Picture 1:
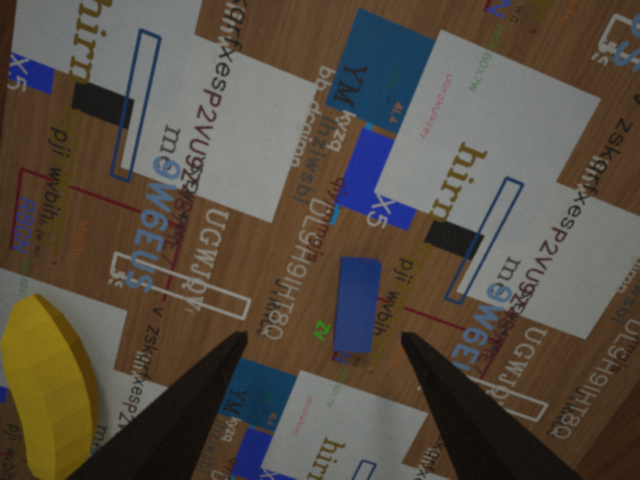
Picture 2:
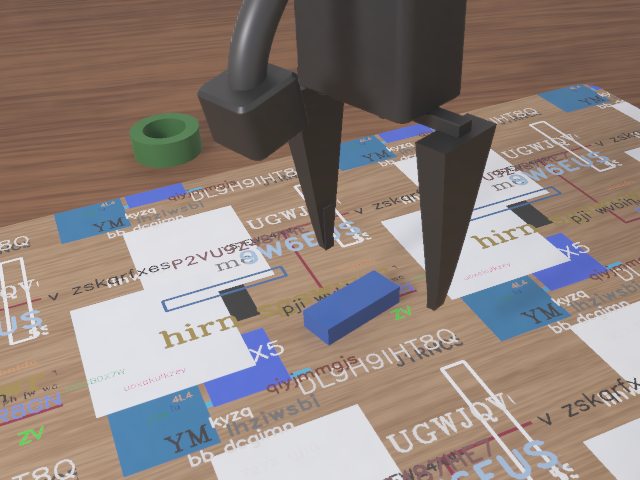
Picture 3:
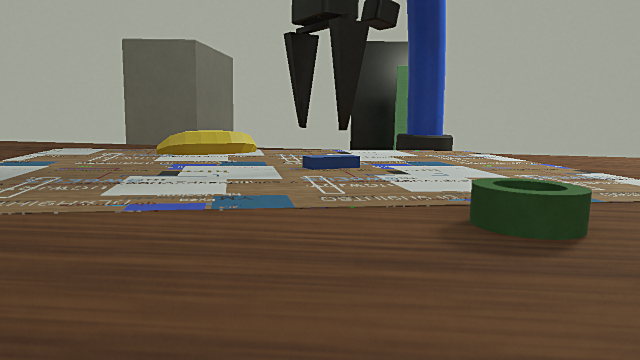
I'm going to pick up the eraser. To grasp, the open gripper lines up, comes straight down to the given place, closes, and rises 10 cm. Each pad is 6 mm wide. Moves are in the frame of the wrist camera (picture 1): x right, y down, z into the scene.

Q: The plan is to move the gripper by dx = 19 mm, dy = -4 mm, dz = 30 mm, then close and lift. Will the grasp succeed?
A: Yes.

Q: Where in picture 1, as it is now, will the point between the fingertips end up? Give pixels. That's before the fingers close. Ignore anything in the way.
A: [356, 308]

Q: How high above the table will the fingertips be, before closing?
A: 5 mm

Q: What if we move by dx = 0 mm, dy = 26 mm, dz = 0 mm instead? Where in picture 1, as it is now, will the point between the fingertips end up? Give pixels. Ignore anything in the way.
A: [324, 395]

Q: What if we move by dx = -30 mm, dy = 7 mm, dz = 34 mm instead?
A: [271, 326]

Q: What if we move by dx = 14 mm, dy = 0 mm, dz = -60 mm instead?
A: [396, 450]
